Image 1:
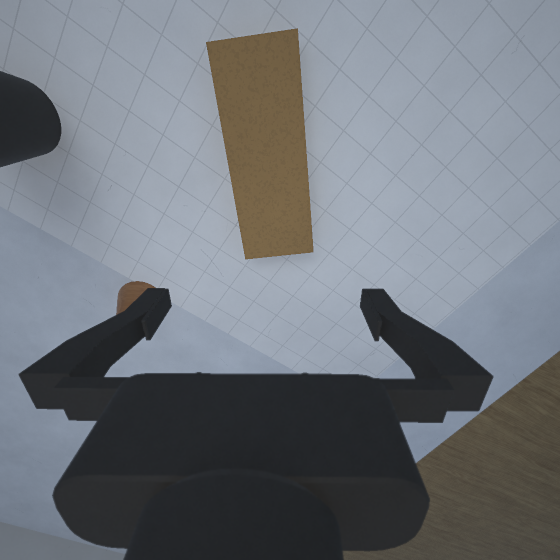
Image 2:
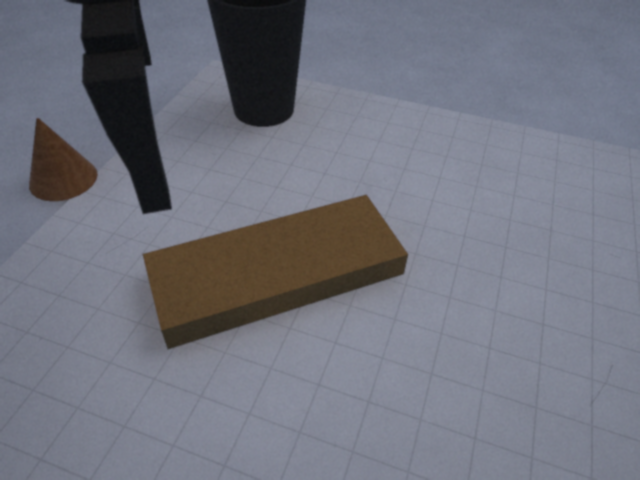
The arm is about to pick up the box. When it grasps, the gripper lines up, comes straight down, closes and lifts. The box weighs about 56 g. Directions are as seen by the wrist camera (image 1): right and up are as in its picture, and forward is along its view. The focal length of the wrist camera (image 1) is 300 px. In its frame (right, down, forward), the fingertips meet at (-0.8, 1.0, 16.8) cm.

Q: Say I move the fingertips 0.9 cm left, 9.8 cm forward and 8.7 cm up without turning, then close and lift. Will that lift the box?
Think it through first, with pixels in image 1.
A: Open fingertips: (200, 192) and (320, 192)
Their height above the table: 1.1 cm
Way in: clear.
The fingers overlap it by 1.0 cm from their tips.
Width at the pads: 6.4 cm
Once gripped, the pads press on it head-on.
Weight: about 56 g
Center of mass: (268, 160), 2.7 cm horizontally from the middle of where it's gripped
The pads can hold that.
Answer: Yes
